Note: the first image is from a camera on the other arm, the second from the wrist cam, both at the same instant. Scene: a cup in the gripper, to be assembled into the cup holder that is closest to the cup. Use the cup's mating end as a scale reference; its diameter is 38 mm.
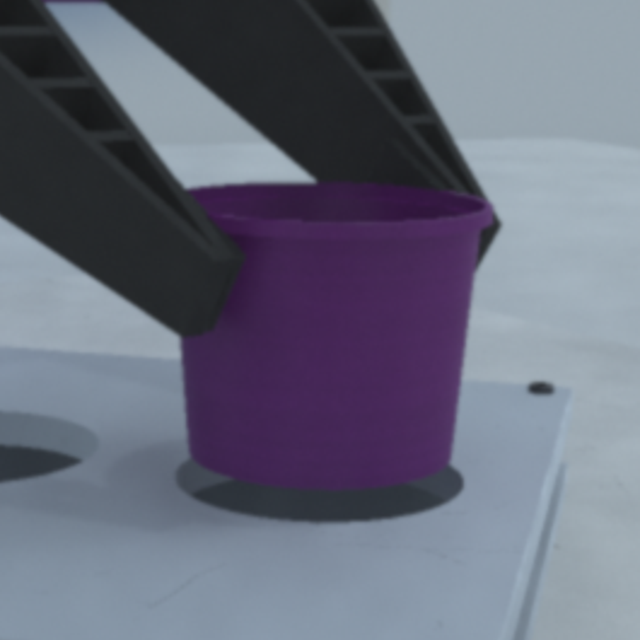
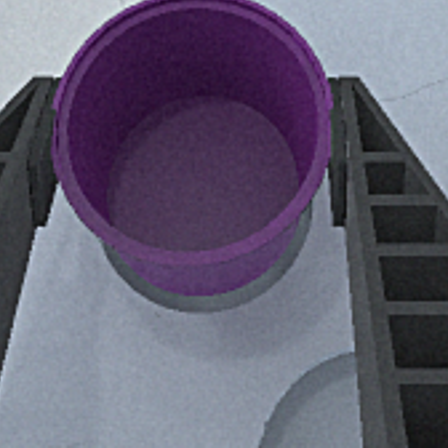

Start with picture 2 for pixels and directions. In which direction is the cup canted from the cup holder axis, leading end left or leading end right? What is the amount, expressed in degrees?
0°
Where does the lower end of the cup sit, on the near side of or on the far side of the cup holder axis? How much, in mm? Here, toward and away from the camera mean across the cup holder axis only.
0.0 mm
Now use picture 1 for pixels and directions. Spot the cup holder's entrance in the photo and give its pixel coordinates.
(319, 476)
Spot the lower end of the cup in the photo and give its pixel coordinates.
(320, 450)
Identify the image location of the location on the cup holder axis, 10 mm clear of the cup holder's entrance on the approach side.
(321, 409)
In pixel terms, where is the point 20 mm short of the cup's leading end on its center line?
(323, 313)
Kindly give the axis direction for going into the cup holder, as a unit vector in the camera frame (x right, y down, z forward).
[-0.02, 0.95, 0.30]
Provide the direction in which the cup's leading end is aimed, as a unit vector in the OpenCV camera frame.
[-0.02, 0.95, 0.30]
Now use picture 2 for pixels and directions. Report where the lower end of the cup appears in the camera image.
(203, 188)
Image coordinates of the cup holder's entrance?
(204, 195)
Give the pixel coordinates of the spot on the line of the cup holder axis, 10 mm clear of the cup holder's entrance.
(201, 178)
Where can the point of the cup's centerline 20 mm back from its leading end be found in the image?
(197, 151)
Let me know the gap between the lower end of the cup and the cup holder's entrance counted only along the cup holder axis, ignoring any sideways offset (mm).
4.0
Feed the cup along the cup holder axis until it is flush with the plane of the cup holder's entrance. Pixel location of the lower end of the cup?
(204, 195)
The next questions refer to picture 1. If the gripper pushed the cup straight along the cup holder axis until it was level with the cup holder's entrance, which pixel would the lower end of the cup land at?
(319, 476)
